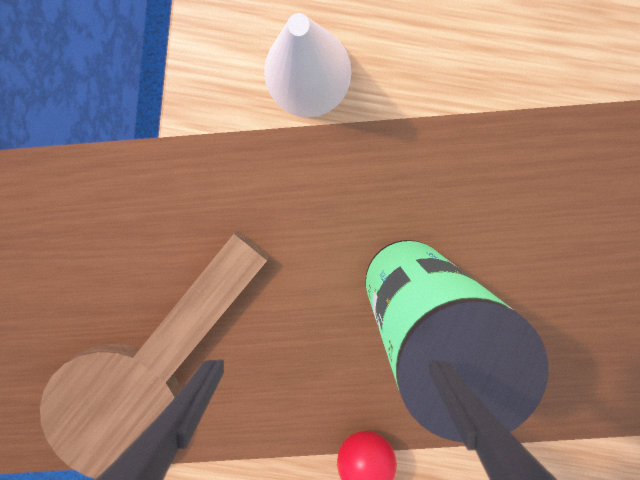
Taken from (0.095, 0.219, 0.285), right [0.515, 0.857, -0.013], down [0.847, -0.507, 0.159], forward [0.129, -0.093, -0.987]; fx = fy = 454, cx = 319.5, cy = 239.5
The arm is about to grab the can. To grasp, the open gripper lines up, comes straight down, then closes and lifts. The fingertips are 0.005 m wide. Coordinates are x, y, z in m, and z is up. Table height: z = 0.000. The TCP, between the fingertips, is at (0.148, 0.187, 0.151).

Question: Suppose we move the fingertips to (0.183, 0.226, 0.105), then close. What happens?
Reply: It's held firmly, and lifts cleanly.

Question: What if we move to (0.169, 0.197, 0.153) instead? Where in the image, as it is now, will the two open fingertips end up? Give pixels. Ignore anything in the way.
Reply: (286, 406) and (490, 406)

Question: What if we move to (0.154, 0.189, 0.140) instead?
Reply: (247, 362) and (436, 362)

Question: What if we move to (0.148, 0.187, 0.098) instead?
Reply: (251, 312) and (401, 312)

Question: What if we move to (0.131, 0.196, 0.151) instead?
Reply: (219, 308) and (427, 308)

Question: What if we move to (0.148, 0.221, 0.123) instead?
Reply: (317, 288) and (492, 288)

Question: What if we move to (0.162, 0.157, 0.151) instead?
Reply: (169, 445) and (367, 446)

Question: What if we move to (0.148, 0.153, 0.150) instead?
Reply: (137, 414) and (334, 415)
